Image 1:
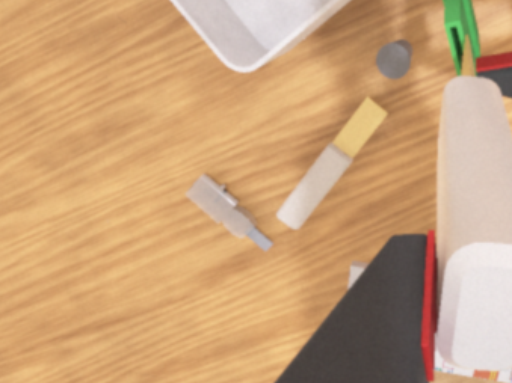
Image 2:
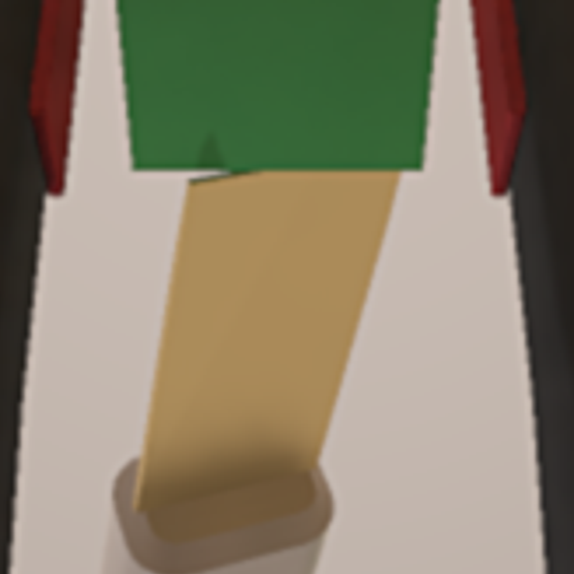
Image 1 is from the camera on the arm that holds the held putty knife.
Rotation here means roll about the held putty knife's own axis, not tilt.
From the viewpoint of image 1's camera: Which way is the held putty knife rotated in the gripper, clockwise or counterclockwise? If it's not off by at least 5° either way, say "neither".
Clockwise

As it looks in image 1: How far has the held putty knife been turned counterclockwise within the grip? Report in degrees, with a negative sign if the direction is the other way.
-9

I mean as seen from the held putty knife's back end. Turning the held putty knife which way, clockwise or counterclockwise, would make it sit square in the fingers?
Counterclockwise
